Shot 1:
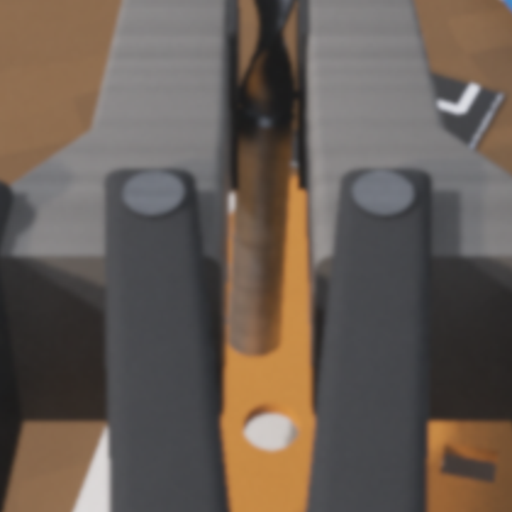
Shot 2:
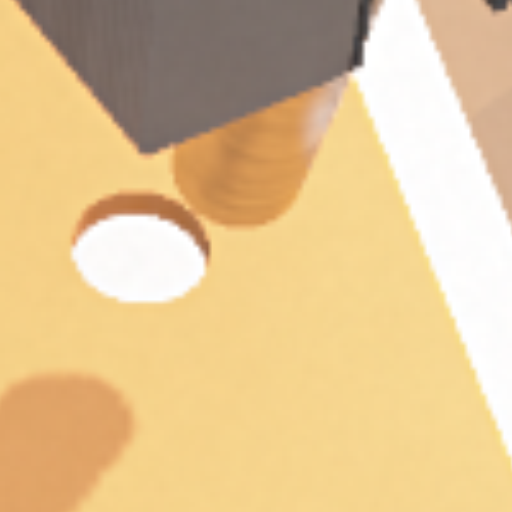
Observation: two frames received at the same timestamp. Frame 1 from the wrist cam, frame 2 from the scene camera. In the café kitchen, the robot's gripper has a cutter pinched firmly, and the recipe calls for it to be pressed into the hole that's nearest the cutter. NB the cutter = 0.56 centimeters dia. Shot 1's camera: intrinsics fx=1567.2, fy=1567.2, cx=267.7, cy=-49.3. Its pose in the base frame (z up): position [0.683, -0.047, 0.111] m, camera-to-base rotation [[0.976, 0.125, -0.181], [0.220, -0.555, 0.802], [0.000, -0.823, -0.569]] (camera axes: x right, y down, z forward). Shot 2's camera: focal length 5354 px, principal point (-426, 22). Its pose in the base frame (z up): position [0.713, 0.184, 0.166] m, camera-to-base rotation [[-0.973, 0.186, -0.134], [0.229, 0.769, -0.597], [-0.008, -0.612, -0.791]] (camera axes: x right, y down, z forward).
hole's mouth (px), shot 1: (271, 426)
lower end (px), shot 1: (254, 344)
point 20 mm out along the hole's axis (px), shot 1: (272, 293)
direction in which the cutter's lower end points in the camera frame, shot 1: [-0.05, 0.93, 0.36]
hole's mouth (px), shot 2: (140, 246)
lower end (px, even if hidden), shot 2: (235, 172)
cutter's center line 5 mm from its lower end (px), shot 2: (255, 124)
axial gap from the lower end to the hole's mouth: 0.009 m
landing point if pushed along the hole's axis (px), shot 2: (217, 290)
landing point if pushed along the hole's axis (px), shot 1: (254, 399)
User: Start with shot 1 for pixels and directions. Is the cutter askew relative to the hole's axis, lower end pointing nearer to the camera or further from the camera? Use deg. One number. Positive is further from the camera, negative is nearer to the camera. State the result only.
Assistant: -13
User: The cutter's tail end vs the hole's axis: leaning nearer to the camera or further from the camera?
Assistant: further
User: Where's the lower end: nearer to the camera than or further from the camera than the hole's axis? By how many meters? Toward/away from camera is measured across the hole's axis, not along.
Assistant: further, 0.003 m
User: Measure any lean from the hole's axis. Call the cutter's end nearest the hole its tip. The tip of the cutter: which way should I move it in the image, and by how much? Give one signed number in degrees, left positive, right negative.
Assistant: -3°
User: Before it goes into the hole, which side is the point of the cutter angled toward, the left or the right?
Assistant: It's angled toward the left.
